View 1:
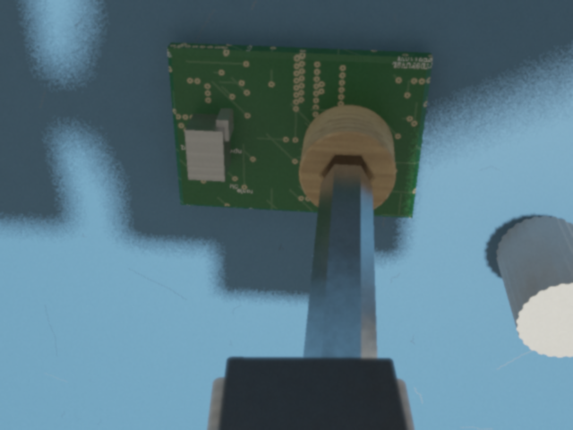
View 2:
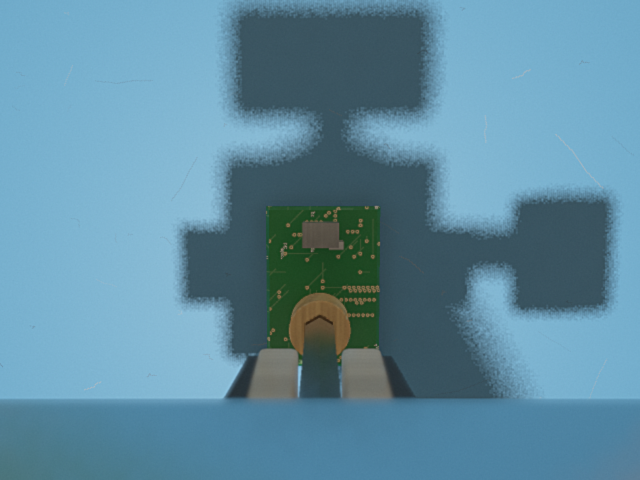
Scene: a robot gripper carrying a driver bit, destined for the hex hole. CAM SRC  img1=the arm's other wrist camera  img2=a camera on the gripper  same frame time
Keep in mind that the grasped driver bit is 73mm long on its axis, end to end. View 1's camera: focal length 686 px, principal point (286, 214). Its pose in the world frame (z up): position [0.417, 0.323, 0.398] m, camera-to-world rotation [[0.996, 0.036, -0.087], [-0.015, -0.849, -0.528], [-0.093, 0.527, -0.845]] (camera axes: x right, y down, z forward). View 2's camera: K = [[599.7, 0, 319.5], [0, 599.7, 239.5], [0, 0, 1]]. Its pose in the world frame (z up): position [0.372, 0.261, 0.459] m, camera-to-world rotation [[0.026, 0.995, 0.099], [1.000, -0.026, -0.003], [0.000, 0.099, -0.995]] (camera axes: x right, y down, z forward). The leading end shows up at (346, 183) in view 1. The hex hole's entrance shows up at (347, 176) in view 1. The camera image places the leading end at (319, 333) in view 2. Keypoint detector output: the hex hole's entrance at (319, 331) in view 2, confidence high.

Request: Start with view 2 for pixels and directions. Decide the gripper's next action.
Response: It's lined up and straight, so slide it straight in.
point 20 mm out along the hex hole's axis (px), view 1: (344, 233)
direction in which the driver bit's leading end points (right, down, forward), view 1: [0.09, -0.53, 0.85]
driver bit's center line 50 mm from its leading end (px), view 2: (319, 393)
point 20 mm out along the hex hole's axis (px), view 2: (319, 350)
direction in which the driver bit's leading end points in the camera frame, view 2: [0.00, -0.10, 0.99]
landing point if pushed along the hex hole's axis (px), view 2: (319, 330)
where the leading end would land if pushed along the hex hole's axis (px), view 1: (346, 176)
